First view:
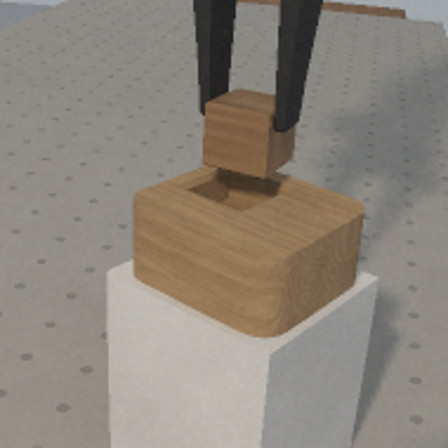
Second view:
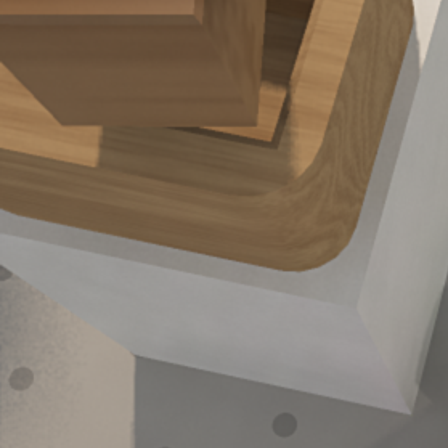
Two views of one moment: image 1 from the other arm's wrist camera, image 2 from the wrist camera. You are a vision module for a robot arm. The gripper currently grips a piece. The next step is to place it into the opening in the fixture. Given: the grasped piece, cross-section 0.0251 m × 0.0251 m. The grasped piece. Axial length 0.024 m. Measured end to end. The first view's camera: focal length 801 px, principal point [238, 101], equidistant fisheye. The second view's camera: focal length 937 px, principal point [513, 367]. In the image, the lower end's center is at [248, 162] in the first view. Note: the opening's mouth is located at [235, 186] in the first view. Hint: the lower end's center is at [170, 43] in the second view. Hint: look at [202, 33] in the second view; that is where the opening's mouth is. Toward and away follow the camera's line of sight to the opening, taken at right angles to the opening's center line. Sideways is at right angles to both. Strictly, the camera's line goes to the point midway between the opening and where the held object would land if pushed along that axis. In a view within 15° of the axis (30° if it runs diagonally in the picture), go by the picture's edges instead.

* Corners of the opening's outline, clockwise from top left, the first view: [183, 185], [230, 167], [286, 187], [241, 208]
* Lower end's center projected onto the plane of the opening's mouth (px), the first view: [247, 181]
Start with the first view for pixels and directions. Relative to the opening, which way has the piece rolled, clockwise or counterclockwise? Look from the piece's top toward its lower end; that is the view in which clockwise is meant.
Counterclockwise
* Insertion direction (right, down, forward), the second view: [0.00, 0.25, 0.97]
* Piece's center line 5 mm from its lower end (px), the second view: [156, 20]
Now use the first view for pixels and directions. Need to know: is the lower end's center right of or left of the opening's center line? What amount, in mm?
4.1 mm right
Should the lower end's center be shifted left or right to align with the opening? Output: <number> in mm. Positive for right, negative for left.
-4.1
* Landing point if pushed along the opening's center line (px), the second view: [189, 74]
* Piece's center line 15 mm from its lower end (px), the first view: [251, 123]
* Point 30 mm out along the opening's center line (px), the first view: [240, 108]
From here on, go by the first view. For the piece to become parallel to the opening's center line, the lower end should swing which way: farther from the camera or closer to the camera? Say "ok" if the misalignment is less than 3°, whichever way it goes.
ok
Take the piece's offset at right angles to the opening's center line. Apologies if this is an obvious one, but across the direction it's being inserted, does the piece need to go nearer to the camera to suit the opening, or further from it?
nearer
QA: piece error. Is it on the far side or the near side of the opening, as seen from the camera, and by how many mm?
Far side, 5.4 mm
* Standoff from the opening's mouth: 7.6 mm
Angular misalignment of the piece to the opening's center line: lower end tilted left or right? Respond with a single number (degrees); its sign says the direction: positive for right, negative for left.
0
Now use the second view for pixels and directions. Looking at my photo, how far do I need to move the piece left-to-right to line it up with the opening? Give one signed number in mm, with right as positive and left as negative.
+4.5 mm
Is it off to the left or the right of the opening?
left
